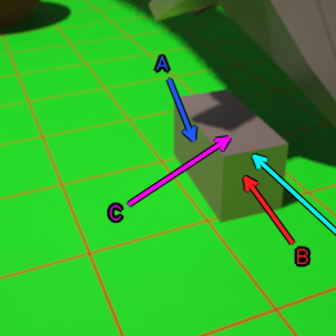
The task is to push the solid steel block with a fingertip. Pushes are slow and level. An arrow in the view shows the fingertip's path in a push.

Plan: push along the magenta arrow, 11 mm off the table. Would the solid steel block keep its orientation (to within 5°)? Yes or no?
No
